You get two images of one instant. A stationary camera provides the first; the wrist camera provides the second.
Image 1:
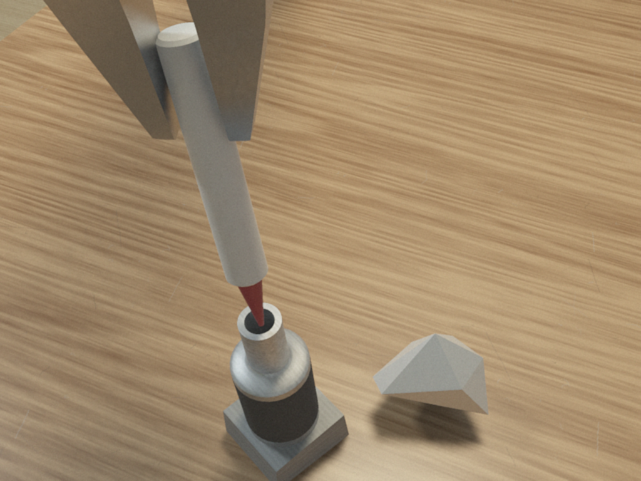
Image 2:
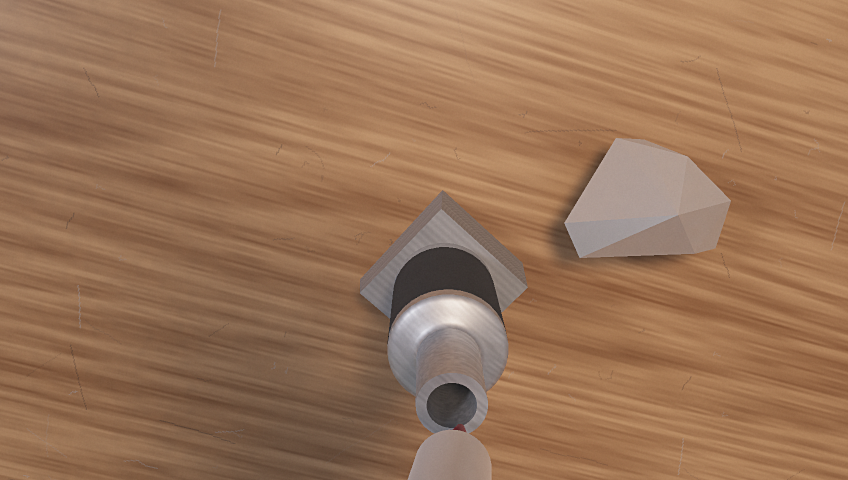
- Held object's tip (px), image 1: (261, 324)
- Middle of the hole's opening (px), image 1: (259, 321)
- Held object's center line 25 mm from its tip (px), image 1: (243, 260)
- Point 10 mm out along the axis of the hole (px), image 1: (254, 302)
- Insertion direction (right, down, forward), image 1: [0.08, 0.63, 0.77]
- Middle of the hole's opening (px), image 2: (451, 405)
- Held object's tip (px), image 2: (460, 428)
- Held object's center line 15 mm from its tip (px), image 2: (455, 455)
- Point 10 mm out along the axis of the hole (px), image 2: (453, 433)
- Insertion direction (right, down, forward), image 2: [0.00, -0.29, 0.96]
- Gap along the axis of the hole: 3.0 mm
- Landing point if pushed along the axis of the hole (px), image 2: (459, 419)
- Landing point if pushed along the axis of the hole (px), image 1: (262, 329)

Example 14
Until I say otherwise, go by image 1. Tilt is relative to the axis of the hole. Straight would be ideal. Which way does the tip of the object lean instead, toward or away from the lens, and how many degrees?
Toward the lens, 14.7°

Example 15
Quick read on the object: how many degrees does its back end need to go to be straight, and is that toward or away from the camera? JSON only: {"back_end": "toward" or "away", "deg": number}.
{"back_end": "toward", "deg": 14.7}

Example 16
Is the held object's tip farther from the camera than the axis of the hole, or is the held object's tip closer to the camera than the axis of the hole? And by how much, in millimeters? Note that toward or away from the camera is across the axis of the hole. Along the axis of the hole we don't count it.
3.4 mm closer

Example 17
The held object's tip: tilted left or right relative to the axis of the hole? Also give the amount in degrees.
0.9 deg right

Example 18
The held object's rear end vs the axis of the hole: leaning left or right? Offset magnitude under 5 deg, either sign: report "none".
none

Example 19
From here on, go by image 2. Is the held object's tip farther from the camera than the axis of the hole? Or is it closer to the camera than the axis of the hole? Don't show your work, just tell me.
Farther
